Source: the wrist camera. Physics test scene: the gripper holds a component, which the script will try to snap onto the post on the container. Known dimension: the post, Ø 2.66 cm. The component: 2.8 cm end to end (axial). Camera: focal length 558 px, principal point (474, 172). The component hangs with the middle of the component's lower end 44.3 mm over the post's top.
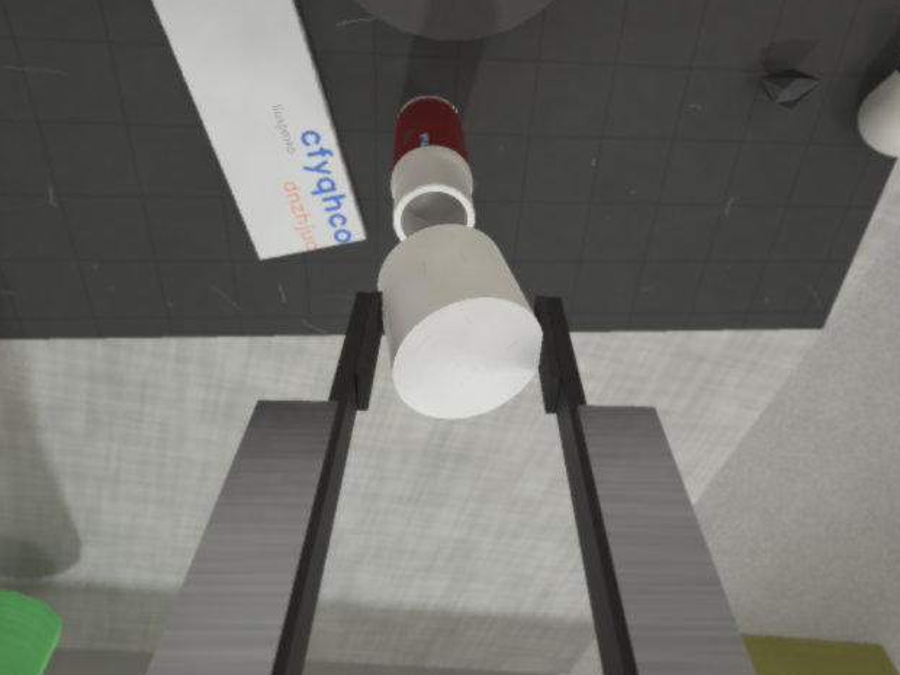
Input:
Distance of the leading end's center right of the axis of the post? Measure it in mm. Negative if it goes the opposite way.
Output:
+1.1
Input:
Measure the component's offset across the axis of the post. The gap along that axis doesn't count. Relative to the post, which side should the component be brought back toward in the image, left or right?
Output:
Left
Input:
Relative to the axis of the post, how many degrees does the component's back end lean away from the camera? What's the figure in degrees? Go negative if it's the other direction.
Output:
0
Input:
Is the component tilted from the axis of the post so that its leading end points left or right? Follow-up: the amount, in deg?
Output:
left, 9°
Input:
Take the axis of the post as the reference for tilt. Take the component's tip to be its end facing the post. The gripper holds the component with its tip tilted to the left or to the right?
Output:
The tip is tilted to the left.
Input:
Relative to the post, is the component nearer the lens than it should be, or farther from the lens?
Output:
Nearer
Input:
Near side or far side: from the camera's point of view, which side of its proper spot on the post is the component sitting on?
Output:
Near side
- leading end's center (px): (442, 279)
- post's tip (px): (434, 220)
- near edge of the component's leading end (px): (438, 224)
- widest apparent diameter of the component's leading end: 128 px
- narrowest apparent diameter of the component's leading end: 102 px
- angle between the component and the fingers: 14°
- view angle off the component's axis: 38°
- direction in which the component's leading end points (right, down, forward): [-0.26, -0.42, 0.87]
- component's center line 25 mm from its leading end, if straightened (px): (447, 352)
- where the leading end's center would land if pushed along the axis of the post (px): (436, 194)
